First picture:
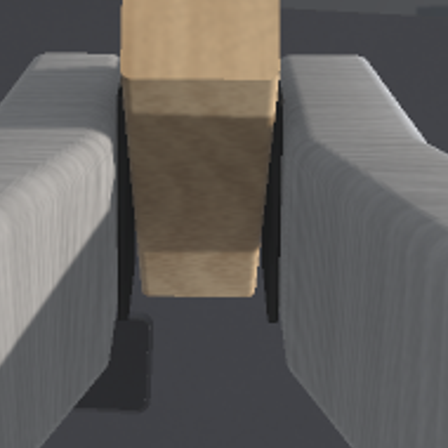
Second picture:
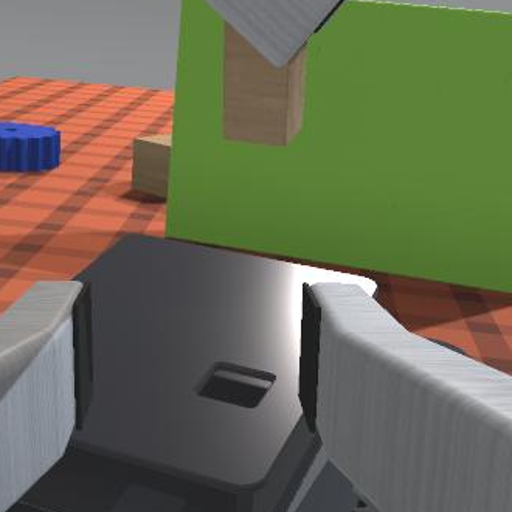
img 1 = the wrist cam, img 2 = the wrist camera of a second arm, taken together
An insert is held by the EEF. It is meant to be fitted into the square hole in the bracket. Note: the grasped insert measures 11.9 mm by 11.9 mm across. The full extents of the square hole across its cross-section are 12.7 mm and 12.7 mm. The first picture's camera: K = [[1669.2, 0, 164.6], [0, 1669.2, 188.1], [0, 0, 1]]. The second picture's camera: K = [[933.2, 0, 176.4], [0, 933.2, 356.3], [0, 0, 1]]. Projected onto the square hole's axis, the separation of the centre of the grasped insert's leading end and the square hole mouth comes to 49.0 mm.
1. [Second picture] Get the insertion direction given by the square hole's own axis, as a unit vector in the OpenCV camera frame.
[0.00, 0.85, 0.52]
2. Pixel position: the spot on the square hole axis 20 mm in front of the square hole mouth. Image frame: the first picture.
[99, 318]
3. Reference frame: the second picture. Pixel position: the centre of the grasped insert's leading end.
[263, 131]
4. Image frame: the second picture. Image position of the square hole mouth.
[235, 383]
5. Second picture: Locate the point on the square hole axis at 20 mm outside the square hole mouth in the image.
[239, 296]
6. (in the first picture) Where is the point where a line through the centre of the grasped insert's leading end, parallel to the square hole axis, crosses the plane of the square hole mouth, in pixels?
[179, 360]
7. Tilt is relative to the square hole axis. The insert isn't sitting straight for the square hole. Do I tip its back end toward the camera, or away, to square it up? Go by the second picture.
Away
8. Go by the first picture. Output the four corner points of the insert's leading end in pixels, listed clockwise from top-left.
[143, 190], [254, 191], [255, 297], [141, 296]
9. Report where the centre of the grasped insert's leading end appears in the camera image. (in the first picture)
[198, 243]
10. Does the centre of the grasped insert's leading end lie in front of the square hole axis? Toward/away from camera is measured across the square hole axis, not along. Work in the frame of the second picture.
no
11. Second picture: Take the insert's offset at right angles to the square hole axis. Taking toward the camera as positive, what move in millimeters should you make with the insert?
10 mm
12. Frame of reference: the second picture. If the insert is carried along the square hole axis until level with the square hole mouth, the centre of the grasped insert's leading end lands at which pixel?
[250, 358]
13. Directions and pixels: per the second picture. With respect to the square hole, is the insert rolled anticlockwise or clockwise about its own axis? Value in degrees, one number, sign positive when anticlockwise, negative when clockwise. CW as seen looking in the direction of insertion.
+2
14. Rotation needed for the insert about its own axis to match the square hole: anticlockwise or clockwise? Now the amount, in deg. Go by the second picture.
clockwise, 2°
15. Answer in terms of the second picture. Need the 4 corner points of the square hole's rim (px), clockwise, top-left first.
[217, 361], [275, 375], [253, 407], [193, 392]
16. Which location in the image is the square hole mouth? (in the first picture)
[99, 360]
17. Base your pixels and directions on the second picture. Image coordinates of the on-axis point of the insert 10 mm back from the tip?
[264, 77]
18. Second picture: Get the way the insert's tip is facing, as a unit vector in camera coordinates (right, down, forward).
[0.02, 0.83, 0.56]
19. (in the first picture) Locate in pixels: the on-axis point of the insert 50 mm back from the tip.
[200, 33]
